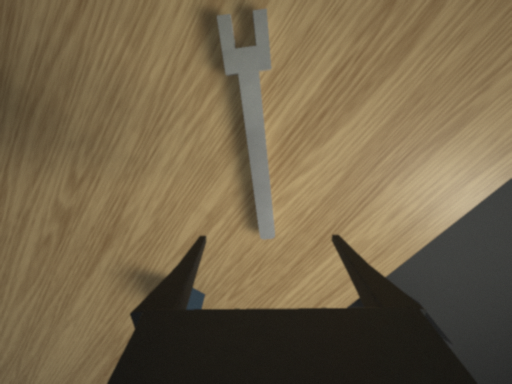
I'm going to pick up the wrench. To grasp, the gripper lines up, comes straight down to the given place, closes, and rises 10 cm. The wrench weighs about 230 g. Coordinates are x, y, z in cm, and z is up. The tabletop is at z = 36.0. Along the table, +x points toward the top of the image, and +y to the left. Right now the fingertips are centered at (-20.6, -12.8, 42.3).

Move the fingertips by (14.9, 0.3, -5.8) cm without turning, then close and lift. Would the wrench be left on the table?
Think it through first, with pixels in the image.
Open fingertips: (199, 1) and (330, 1)
Their height above the table: 0.5 cm
Way in: clear.
Between the pads: nothing. They close 0.2 cm to the side of it.
Answer: Yes.

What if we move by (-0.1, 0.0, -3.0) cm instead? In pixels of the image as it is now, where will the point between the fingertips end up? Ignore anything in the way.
(266, 217)

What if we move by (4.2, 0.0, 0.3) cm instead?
(271, 183)
